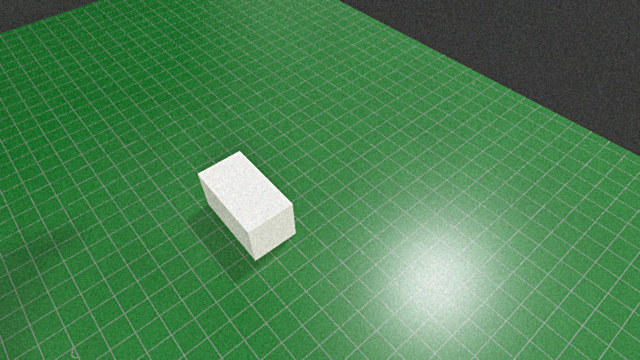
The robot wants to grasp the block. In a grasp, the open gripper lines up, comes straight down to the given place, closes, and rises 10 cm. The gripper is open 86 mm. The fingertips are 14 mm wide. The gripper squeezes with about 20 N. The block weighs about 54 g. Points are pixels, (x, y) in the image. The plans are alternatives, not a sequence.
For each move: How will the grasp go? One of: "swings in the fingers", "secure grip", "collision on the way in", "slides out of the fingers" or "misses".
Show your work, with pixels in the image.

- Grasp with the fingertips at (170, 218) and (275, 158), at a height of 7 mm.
Way in: clear.
The fingers overlap it by 24 mm from their tips.
Width at the pads: 31 mm
Once gripped, the pads press on it head-on.
Weight: about 54 g
Center of mass: (247, 203), 28 mm horizontally from the middle of where it's gripped
The pads can hold that.
Answer: secure grip

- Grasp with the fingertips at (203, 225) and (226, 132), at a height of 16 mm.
Way in: clear.
The fingers overlap it by 16 mm from their tips.
They meet a corner or a slope.
That's too steep for friction to hold.
Answer: slides out of the fingers

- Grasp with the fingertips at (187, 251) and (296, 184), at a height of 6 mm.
Way in: clear.
The fingers overlap it by 25 mm from their tips.
Width at the pads: 32 mm
Once gripped, the pads press on it head-on.
Weight: about 54 g
Center of mass: (247, 203), 1 mm horizontally from the middle of where it's gripped
The pads can hold that.
Answer: secure grip

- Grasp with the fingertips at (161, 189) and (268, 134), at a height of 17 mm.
Way in: clear.
Between the pads: nothing. They close 9 mm to the side of it.
Answer: misses

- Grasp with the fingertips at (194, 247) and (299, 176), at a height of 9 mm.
Way in: clear.
The fingers overlap it by 23 mm from their tips.
Width at the pads: 32 mm
Once gripped, the pads press on it head-on.
Weight: about 54 g
Center of mass: (247, 203), 1 mm horizontally from the middle of where it's gripped
The pads can hold that.
Answer: secure grip

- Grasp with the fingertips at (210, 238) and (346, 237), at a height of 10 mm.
Way in: clear.
The fingers overlap it by 22 mm from their tips.
They meet a corner or a slope.
That's too steep for friction to hold.
Answer: slides out of the fingers
